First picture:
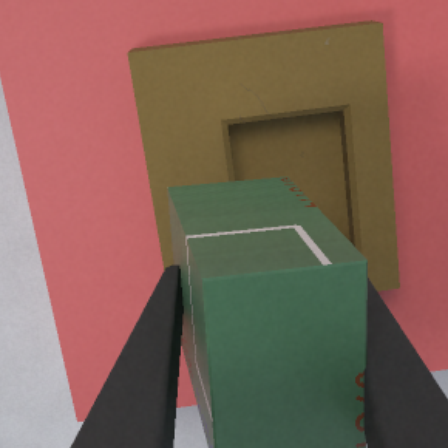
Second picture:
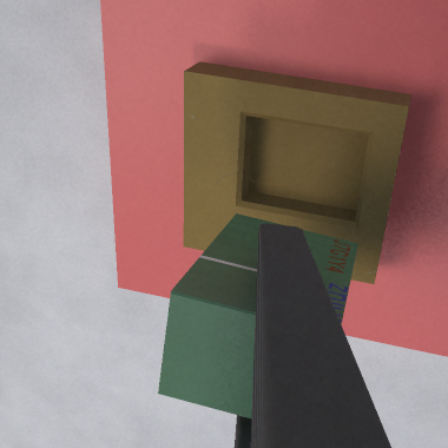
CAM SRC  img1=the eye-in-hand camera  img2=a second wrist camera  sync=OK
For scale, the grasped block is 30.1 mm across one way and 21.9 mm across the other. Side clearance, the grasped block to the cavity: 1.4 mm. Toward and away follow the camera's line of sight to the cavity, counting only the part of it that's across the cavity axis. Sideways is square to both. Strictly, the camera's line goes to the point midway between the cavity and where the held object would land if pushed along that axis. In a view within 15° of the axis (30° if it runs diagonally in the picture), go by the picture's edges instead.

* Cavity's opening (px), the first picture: [294, 194]
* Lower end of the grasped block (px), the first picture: [232, 259]
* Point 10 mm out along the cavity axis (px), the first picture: [299, 206]
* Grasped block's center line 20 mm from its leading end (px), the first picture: [252, 299]
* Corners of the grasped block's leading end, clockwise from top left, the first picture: [166, 186], [287, 176], [291, 325], [180, 339]
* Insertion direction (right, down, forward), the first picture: [-0.10, -0.33, 0.94]
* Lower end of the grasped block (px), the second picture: [288, 269]
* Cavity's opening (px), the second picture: [300, 171]
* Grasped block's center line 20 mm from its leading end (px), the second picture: [272, 303]
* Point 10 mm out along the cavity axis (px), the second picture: [292, 185]
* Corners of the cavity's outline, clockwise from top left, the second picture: [244, 116], [368, 137], [354, 223], [240, 202]
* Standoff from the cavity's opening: 26.5 mm
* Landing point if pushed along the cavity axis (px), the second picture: [309, 223]
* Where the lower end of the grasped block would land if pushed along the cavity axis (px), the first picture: [228, 221]
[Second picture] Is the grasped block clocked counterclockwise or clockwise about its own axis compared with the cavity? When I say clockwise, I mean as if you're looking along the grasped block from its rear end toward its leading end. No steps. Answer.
Clockwise
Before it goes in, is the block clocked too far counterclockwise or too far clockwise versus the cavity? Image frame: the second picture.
clockwise
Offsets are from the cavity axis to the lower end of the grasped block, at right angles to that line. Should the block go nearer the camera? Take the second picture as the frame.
Yes
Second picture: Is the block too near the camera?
No
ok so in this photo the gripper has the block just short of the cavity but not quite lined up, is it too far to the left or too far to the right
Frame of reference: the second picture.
too far to the right
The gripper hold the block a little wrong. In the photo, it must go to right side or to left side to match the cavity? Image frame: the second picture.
Left side
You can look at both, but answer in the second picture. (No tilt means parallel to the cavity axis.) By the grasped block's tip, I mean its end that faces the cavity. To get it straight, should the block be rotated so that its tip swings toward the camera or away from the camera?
Toward the camera
